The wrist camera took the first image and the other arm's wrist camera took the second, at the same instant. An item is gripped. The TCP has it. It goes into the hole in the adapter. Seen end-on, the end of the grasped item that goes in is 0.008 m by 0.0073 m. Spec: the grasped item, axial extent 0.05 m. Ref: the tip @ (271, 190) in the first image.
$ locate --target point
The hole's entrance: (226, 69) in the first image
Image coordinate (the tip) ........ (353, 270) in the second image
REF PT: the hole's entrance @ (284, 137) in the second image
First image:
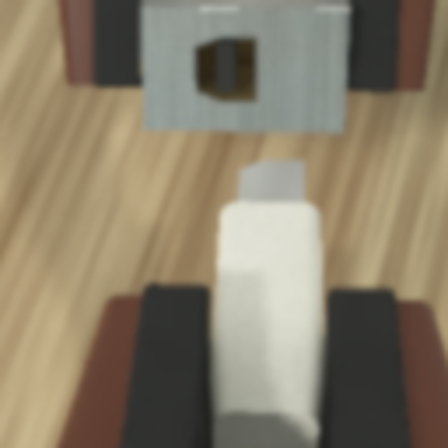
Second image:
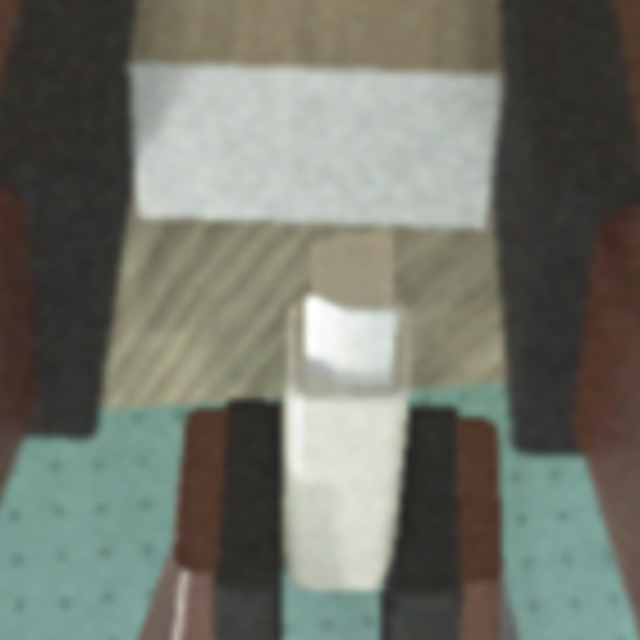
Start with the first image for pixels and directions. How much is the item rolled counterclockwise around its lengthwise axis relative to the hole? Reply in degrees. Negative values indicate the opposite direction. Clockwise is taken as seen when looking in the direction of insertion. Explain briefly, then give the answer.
Across its tip, its midline runs from (239, 190) to (303, 191)
Matched to the hole, that would run from (239, 190) to (303, 191)
So it's rolled about 0°
Final answer: 0

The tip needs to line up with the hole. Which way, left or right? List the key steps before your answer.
Tip at (271, 190), hole at (226, 69)
Gap along the axis ≈ 23.4 mm
Pushed straight in, it lands at (273, 108)
Its miss has a component of 48.9 px right
Scale that way ≈ 7.97 px/mm
Offset = 48.9 / 7.97 = 6.1 mm
Final answer: left

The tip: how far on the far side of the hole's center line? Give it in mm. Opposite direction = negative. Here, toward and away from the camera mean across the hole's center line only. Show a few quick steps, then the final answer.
The first image: tip at (271, 190), hole at (226, 69)
The second image: tip at (353, 270), hole at (284, 137)
Let g be the gap along the axis, d the offset away from the first image's camera, and s the offset to the right in the first image
s ≈ 6.1 mm
In the first image it looks 13.1 mm out along the axis: 0.38 g + 0.93 d - 0.03 s = 13.1
In the second image it looks 11.1 mm out along the axis: 0.64 g - 0.77 d - 0.01 s = 11.1
Solving: g = 23.2 mm, d = 4.8 mm
Final answer: 4.8

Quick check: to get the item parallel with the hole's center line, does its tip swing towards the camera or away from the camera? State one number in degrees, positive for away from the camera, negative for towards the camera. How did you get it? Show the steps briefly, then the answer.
Tip at (271, 190)
30 mm back along its center line: (267, 335)
If it were straight, that would be at (268, 323)
The difference has a component of 12.6 px away from the camera
At about 8.63 px/mm, that's 12.6 / 8.63 = 1.5 mm
Its back end leans asin(1.5 / 30) = 3° that way, so its tip points towards the camera
Final answer: 3
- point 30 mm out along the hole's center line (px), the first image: (217, 174)
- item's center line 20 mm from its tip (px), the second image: (346, 392)
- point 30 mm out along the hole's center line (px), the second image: (280, 362)
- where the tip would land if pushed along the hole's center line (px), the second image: (363, 90)

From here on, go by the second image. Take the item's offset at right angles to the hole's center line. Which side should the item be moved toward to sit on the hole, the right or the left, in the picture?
left

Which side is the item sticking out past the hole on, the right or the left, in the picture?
right
